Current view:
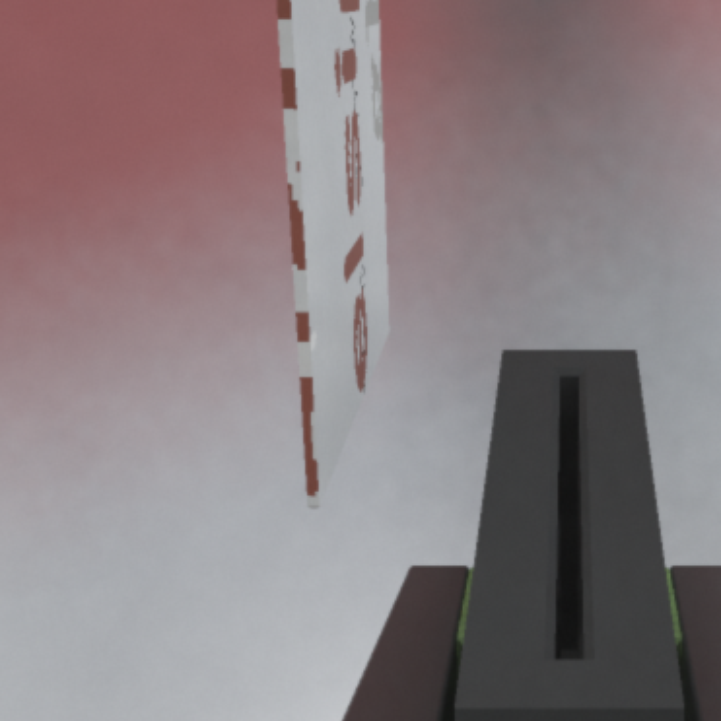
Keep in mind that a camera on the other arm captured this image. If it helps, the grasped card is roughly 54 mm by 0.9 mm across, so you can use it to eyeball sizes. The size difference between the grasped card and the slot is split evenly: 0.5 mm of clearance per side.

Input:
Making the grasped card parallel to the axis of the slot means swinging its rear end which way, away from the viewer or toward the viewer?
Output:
Toward

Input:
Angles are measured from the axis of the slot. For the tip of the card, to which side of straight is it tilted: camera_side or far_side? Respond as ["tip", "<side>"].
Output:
["tip", "camera_side"]

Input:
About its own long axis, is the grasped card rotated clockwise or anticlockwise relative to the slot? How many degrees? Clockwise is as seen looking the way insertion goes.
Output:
2° anticlockwise

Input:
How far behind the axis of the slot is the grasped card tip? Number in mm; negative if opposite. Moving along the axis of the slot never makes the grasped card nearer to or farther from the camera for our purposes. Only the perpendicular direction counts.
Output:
14

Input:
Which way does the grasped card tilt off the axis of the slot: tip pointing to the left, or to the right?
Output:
Left

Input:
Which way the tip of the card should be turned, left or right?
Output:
It should be turned to the right.

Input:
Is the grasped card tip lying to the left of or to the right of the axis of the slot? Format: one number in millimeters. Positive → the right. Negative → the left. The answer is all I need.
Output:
-19

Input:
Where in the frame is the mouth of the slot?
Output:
(569, 481)

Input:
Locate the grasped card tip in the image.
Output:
(356, 403)

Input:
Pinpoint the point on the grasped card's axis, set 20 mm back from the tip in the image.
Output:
(347, 179)

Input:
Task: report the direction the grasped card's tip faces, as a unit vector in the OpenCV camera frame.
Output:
[-0.03, 0.91, 0.41]

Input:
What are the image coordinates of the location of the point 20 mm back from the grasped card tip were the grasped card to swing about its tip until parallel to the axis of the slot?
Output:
(338, 183)

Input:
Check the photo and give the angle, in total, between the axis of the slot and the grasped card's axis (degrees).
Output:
5
